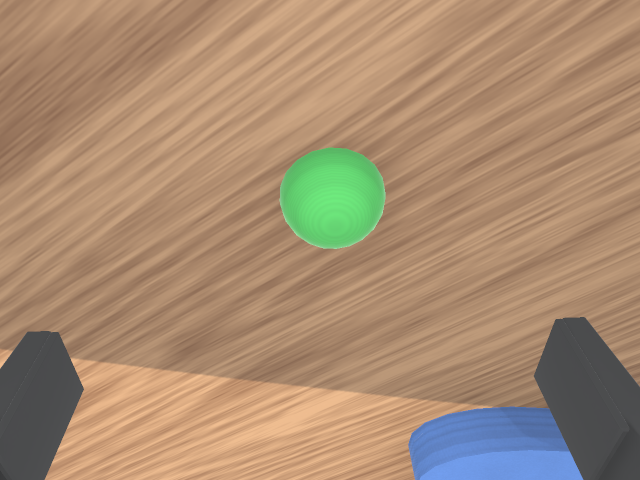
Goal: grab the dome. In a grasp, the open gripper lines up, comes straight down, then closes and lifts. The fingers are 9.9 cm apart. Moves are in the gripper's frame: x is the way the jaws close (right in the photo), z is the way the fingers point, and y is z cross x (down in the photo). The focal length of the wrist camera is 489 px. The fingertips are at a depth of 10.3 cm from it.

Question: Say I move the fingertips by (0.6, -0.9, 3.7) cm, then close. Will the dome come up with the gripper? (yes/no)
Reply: no

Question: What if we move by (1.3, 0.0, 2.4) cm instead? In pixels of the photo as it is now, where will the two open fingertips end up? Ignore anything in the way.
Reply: (162, 284) and (556, 275)

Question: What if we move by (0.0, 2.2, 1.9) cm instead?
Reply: (123, 359) and (494, 349)

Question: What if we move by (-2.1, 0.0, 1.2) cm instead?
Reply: (1, 320) and (433, 309)
